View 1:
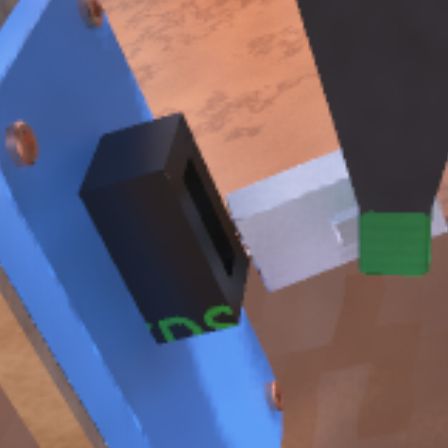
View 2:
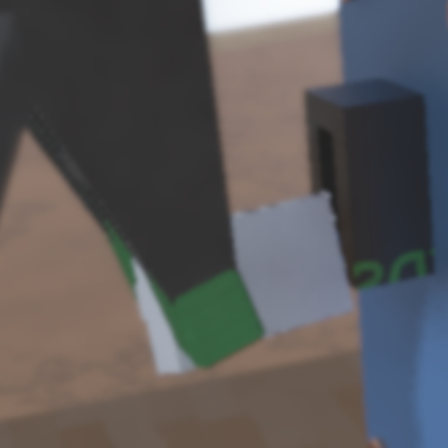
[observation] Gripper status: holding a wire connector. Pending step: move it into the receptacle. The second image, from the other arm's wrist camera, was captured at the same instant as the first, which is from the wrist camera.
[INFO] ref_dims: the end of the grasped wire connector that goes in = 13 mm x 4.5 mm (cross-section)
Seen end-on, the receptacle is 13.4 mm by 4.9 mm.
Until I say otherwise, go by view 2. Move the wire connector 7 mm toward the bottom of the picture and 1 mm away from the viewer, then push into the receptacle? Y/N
No. That move goes the wrong way. Swing the wire connector's rear end 3 deg toward the top of the picture and 12 deg away from the viewer, pivoting on its tip. Turn it 17 deg clockwise, as seen from its rear end. Move the wire connector 7 mm toward the top of the picture and 1 mm away from the viewer. Then guide it straight in.
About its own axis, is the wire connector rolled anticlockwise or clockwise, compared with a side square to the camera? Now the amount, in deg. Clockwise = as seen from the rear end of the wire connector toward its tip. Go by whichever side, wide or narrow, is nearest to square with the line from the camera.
Clockwise, 4 deg
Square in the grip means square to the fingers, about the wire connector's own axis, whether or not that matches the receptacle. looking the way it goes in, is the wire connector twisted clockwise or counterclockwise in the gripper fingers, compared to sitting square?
counterclockwise
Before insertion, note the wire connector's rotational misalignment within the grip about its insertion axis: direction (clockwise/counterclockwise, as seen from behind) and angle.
Counterclockwise, 17°
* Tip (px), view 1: [247, 245]
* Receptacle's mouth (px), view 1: [210, 218]
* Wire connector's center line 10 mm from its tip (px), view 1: [332, 211]
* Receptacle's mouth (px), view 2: [328, 188]
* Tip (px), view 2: [331, 252]
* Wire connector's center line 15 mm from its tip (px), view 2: [209, 286]
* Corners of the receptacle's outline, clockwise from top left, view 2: [316, 124], [332, 133], [341, 252], [324, 240]
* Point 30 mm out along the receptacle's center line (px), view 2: [49, 237]
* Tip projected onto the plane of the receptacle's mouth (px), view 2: [343, 250]
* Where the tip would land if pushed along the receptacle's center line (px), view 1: [235, 248]
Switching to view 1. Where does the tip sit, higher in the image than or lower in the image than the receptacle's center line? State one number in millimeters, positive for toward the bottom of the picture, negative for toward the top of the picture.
4
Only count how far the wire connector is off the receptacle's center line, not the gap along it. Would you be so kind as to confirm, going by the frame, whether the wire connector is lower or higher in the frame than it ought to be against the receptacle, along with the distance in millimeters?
Lower, 4 mm
